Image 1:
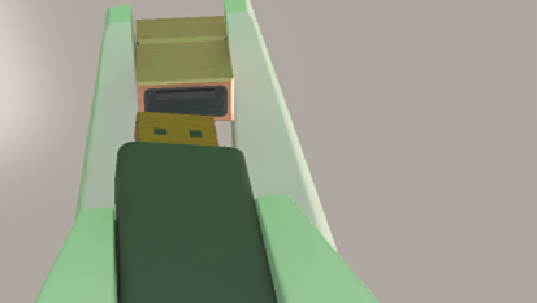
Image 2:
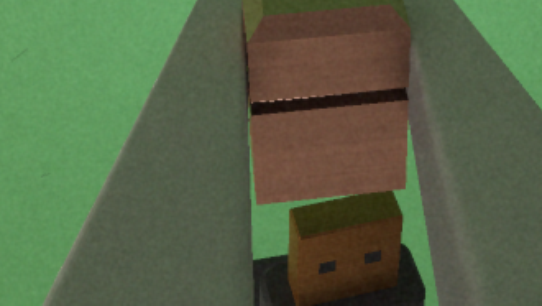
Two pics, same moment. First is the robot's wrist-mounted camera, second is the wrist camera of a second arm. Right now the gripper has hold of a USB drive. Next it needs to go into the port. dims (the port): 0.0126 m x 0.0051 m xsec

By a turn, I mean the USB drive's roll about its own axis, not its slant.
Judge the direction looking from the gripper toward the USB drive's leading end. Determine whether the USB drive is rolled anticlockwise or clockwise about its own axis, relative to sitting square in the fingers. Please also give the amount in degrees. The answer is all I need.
clockwise, 9 deg
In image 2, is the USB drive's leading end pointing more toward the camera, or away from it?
toward
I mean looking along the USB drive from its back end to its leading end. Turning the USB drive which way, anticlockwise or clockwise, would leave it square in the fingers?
anticlockwise
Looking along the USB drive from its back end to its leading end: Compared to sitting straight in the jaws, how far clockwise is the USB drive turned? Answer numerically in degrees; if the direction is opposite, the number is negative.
9
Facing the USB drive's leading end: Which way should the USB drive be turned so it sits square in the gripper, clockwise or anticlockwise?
clockwise
